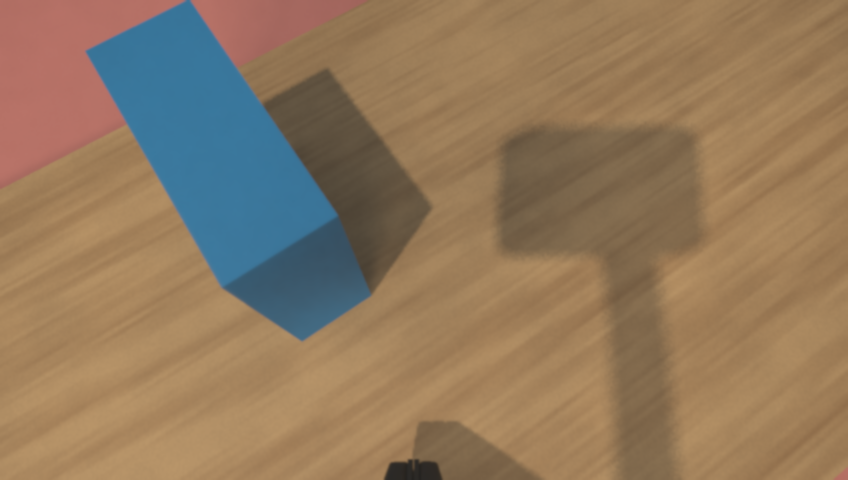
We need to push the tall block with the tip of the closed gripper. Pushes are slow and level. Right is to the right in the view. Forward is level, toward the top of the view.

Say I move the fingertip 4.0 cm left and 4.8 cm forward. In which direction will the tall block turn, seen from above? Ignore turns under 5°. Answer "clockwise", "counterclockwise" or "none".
clockwise
